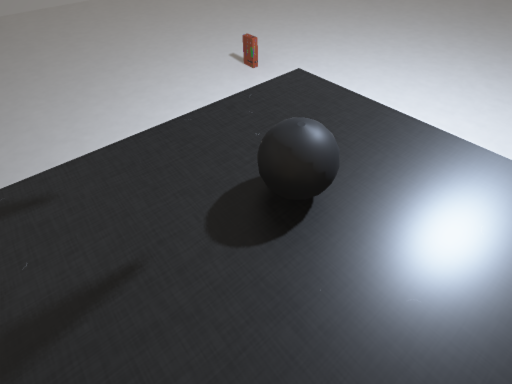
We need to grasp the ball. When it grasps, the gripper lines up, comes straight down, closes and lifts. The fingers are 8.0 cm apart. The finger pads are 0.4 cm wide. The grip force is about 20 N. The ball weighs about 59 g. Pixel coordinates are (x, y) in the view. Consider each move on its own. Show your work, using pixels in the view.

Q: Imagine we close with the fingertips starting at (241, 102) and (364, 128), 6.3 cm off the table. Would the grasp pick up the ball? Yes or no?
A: Way in: clear.
Between the pads: nothing. They close 0.6 cm short of it.
Answer: No

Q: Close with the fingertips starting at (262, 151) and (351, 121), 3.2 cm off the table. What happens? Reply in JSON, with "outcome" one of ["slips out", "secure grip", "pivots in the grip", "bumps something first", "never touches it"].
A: Way in: a finger hits the ball at (263, 140).
Answer: {"outcome": "bumps something first"}

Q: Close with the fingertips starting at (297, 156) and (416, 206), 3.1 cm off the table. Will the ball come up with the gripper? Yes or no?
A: Way in: a finger hits the ball at (298, 125).
Answer: No
